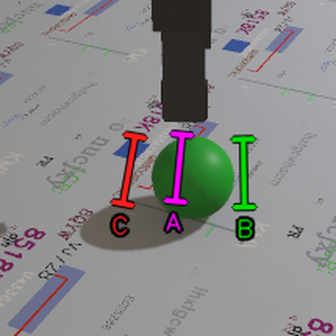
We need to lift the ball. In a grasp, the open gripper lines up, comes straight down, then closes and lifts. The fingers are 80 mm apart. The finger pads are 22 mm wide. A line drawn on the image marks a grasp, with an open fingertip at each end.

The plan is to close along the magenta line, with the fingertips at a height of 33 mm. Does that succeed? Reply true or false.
true
